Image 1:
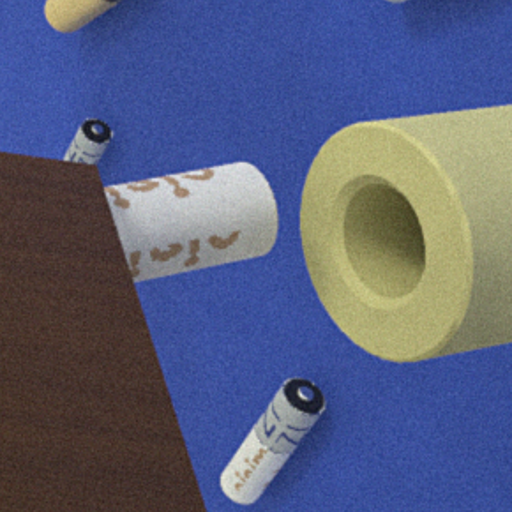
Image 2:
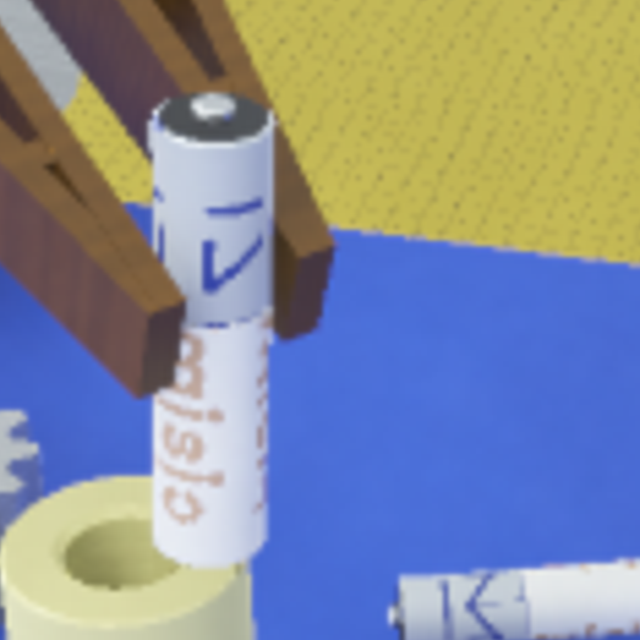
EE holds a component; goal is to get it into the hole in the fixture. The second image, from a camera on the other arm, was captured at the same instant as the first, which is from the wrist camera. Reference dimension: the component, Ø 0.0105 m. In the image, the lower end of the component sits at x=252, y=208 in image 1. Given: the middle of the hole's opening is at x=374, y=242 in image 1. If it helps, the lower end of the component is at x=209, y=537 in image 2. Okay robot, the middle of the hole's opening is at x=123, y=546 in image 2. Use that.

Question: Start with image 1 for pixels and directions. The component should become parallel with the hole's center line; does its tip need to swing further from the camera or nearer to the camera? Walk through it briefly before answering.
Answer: If it were straight, the component would be seen about 56° from end-on
It's seen about 59° from end-on
Its tail end leans 59 - 56 = 3° further from the camera, so its tip points nearer to the camera
So: further
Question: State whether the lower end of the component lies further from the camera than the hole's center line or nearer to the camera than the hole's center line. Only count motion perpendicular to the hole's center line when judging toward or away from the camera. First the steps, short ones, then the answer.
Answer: Image 1: tip at x=252, y=208, hole at x=374, y=242
Image 2: tip at x=209, y=537, hole at x=123, y=546
Let g be the gap along the axis, d the offset away from image 1's camera, and s the offset downward in image 1
s ≈ -5.4 mm
In image 1 it looks 11.5 mm out along the axis: 0.78 g + 0.63 d + 0.02 s = 11.5
In image 2 it looks 8.1 mm across the axis (right is positive): 0.94 d + 0.33 s = 8.1
Solving: g = 6.4 mm, d = 10.5 mm
So: further
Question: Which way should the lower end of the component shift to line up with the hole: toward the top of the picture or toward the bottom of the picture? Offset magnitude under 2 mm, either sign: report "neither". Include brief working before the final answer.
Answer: Tip at x=252, y=208, hole at x=374, y=242
Gap along the axis ≈ 6.4 mm
Pushed straight in, it lands at x=301, y=201
Its miss has a component of 50.8 px toward the top of the picture
Scale that way ≈ 9.4 px/mm
Offset = 50.8 / 9.4 = 5.4 mm
So: down
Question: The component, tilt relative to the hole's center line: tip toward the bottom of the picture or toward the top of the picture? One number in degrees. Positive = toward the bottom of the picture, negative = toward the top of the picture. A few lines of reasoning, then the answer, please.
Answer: Tip at x=252, y=208
10 mm back along its center line: x=171, y=224
If it were straight, that would be at x=172, y=219
The difference has a component of 4.4 px toward the bottom of the picture
At about 9.32 px/mm, that's 4.4 / 9.32 = 0.5 mm
Its tail end leans asin(0.5 / 10) = 3° that way, so its tip points toward the top of the picture
So: -3
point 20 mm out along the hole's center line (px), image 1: x=203, y=269
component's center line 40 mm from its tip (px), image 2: x=213, y=158
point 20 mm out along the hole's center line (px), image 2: x=107, y=376
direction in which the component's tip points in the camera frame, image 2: [-0.06, 0.83, 0.55]
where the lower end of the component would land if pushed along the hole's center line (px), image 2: x=212, y=590
